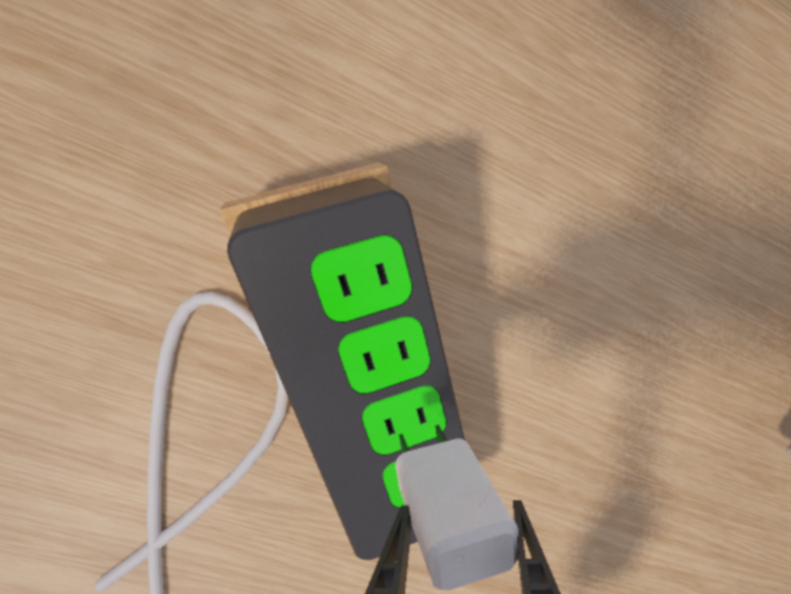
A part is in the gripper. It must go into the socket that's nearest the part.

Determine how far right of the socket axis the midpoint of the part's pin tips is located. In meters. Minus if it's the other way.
0.0023
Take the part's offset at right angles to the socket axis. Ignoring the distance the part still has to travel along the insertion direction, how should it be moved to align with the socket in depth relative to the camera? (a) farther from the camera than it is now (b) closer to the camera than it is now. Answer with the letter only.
a
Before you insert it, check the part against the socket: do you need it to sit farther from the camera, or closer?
Farther
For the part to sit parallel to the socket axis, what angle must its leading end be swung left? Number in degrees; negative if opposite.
0
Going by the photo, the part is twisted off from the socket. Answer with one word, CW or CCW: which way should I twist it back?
CCW
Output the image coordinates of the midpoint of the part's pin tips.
(419, 436)
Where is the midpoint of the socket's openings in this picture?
(405, 421)
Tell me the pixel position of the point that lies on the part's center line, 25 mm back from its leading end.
(440, 481)
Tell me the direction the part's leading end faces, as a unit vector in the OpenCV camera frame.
[-0.29, -0.42, 0.86]
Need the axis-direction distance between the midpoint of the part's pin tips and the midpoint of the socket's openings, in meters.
0.0206
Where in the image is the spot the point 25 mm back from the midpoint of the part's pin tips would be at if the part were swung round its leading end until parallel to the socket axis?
(440, 481)
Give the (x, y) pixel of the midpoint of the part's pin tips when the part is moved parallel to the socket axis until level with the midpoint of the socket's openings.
(406, 406)
